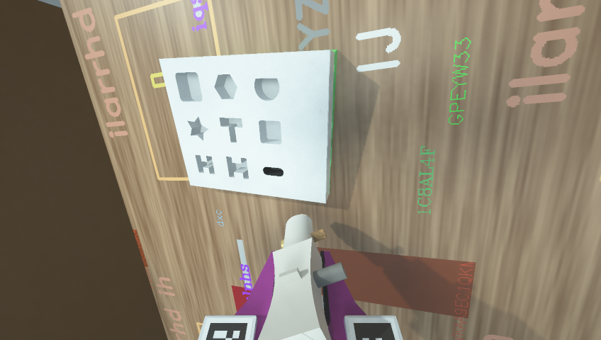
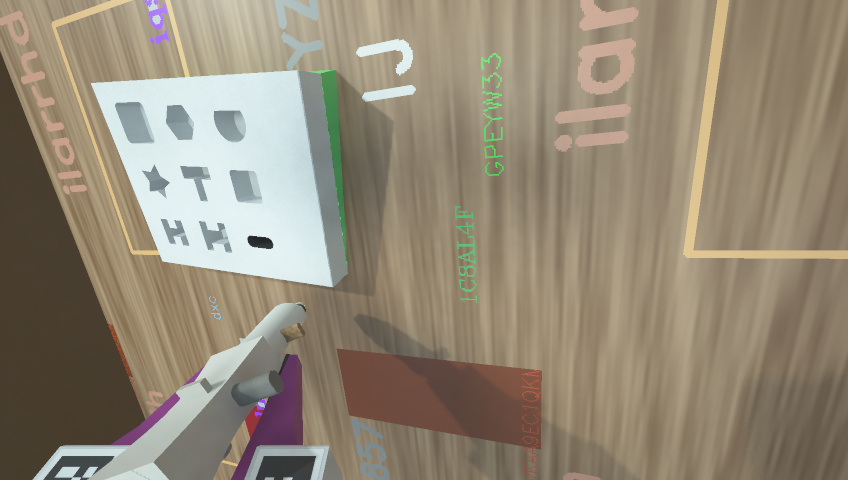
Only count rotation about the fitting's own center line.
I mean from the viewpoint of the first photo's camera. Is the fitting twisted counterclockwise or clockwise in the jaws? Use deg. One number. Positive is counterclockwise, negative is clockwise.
23.0
